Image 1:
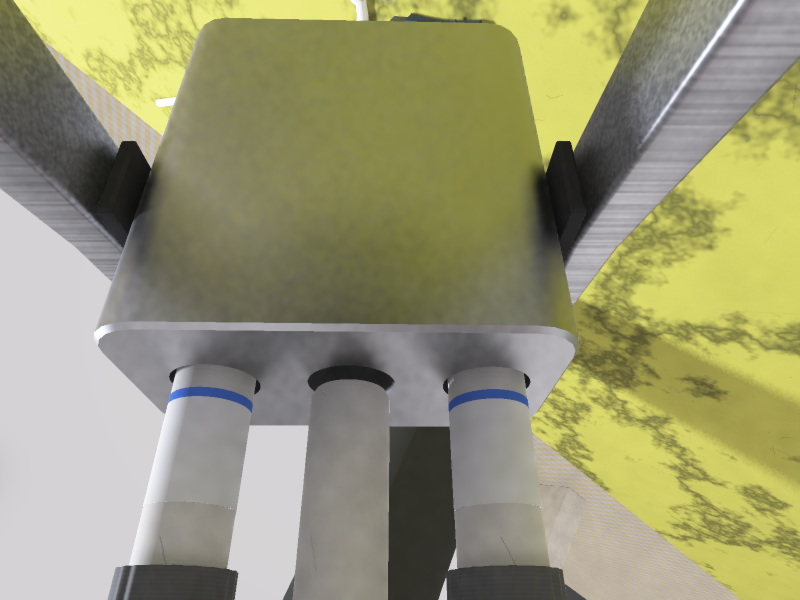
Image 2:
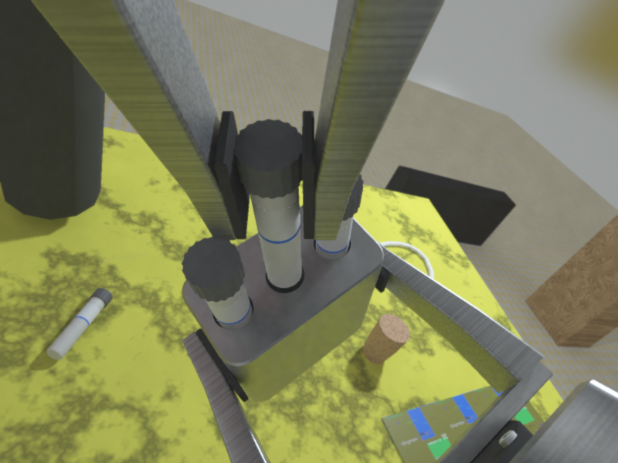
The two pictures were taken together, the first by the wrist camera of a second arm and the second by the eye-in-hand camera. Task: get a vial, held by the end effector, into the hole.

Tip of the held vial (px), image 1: (351, 393)
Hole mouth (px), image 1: (351, 384)
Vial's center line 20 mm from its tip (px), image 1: (343, 548)
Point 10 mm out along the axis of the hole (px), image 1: (348, 454)
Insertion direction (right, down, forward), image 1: [0.00, -0.85, 0.53]
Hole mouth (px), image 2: (284, 275)
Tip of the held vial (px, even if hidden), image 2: (284, 273)
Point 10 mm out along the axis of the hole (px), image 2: (283, 260)
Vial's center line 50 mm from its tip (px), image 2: (272, 171)
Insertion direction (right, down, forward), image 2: [0.00, 0.52, 0.86]
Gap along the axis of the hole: 1.4 mm
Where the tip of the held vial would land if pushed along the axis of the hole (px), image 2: (284, 275)
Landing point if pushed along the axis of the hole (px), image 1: (351, 384)
